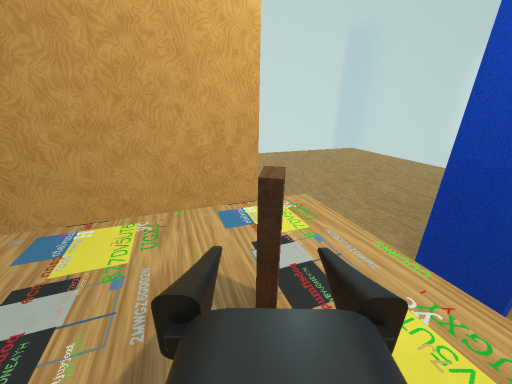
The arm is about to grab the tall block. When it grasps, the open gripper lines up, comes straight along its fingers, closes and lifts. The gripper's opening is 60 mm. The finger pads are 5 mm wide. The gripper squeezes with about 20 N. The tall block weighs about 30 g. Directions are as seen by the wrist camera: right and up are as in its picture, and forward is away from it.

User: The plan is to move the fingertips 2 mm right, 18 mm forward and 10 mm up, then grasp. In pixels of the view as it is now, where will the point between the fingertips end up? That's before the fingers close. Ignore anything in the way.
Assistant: [270, 229]

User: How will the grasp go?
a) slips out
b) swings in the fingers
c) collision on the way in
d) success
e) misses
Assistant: d
